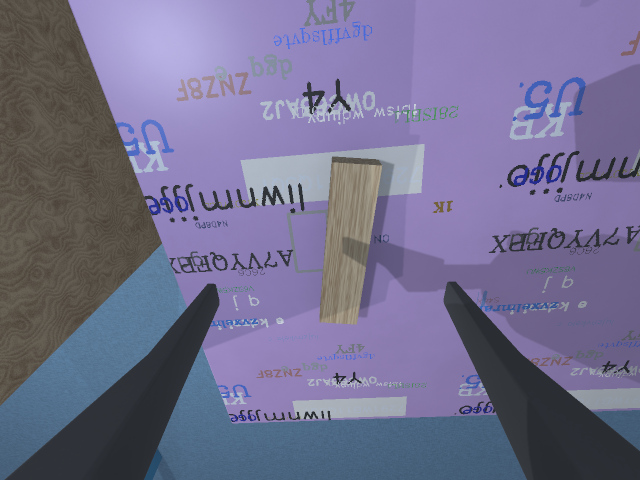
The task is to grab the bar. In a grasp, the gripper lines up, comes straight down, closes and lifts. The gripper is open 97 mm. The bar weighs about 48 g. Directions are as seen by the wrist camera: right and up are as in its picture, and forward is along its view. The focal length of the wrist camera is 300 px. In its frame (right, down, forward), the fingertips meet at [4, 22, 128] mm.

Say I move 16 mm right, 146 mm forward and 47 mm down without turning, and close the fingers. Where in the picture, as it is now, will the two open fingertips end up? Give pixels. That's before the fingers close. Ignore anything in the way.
[289, 316] and [395, 316]

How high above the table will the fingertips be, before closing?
7 mm

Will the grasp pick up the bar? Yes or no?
Yes

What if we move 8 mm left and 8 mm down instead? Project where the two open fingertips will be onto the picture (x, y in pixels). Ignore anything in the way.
[198, 310] and [425, 309]

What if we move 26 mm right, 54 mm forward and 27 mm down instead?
[290, 322] and [451, 321]
